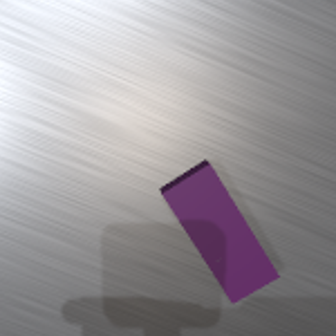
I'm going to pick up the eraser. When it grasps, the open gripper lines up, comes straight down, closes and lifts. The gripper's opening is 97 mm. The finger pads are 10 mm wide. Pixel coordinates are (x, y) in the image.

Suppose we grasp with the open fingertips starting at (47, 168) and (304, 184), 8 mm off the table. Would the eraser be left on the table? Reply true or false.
true
